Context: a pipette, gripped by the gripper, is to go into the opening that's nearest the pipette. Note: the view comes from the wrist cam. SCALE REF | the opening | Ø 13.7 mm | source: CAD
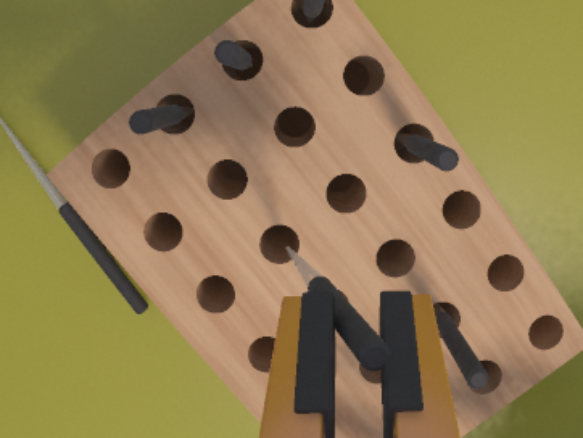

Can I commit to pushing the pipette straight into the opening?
No. Swing the pipette's back end 9 deg left, pivoting on its tip. Then slide it straight in.
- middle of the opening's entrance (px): (279, 244)
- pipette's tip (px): (287, 247)
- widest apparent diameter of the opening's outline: 40 px
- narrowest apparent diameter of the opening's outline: 39 px
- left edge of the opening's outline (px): (259, 245)
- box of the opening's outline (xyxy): [259, 224, 299, 263]
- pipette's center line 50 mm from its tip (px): (316, 283)
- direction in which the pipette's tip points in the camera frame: [-0.27, -0.33, 0.90]
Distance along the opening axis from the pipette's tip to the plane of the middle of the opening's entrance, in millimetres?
Hard to tell from nearly end-on: about 0 to 24 mm. A look from the side would settle it.
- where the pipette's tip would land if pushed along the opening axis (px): (287, 244)
